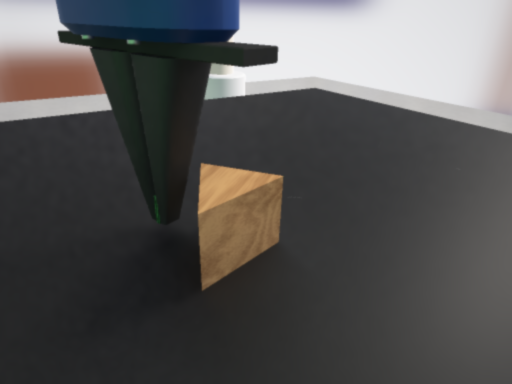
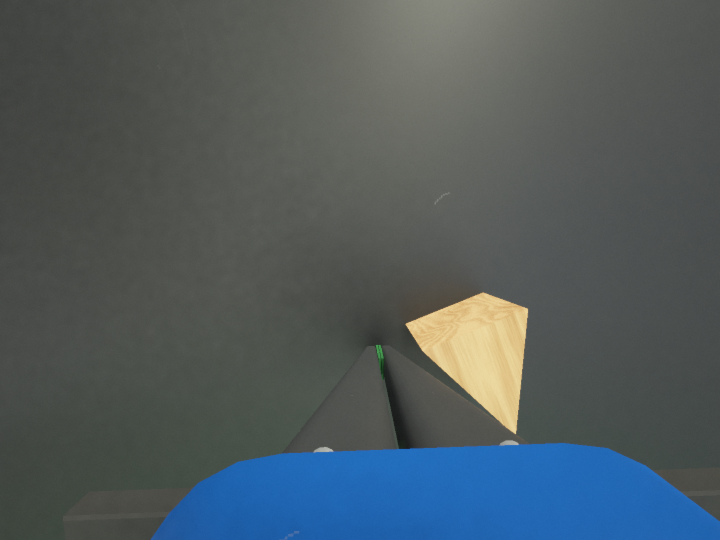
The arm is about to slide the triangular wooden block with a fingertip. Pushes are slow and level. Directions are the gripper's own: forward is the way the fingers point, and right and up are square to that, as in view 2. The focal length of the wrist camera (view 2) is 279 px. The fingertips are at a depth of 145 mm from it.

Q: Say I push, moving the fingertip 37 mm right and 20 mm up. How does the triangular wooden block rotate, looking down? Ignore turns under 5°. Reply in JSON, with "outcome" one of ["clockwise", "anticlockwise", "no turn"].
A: {"outcome": "clockwise"}

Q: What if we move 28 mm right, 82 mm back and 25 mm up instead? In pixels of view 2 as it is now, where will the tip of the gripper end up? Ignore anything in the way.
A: [528, 382]

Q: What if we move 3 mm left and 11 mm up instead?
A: [372, 334]
